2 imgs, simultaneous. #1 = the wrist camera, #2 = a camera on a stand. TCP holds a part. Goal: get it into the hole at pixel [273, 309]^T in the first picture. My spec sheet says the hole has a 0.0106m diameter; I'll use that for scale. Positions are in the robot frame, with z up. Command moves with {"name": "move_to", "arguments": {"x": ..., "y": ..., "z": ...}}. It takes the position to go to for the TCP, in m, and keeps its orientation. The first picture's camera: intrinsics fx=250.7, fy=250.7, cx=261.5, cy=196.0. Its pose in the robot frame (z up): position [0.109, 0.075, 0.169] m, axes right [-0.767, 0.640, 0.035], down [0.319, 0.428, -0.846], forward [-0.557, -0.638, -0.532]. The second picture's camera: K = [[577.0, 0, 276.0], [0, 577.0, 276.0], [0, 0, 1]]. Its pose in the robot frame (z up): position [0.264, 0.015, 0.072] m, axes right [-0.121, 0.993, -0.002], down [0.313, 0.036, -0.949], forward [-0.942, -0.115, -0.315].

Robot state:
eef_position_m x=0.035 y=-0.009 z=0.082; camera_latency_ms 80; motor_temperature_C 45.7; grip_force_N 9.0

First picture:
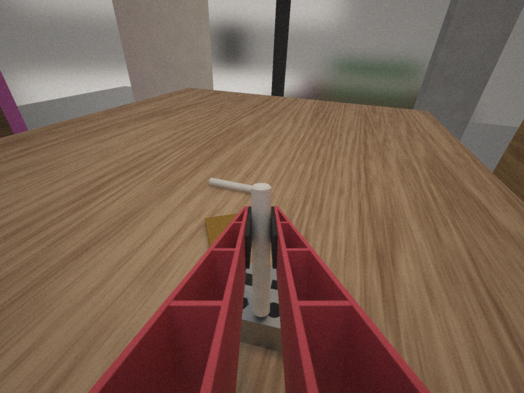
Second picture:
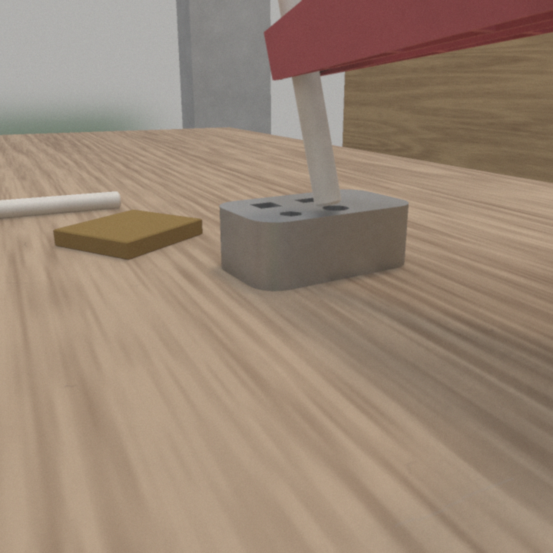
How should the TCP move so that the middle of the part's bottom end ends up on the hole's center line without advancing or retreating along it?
{"name": "move_to", "arguments": {"x": 0.027, "y": -0.006, "z": 0.082}}
